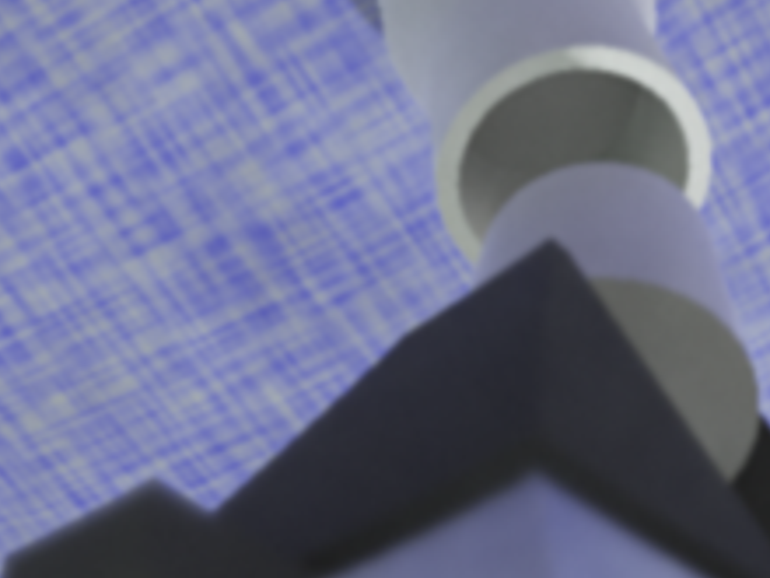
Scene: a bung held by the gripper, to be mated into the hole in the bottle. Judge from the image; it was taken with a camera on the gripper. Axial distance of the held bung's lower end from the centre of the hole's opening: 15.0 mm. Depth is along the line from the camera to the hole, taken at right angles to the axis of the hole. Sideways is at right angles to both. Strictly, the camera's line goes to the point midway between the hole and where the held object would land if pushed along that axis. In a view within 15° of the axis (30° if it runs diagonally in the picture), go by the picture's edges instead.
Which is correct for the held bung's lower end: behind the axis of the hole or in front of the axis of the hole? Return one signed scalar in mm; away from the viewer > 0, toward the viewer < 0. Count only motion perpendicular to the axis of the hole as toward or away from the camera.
4
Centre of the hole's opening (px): (575, 177)
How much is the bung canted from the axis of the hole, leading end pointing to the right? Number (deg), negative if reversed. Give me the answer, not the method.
7.8
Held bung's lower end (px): (597, 271)
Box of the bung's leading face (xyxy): [479, 162, 714, 369]
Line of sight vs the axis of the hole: 28.6°
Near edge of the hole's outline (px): (542, 75)
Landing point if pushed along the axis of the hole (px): (577, 208)
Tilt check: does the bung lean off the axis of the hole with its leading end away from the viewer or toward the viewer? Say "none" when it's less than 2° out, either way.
Away
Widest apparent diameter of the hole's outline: 236 px
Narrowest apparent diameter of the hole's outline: 203 px
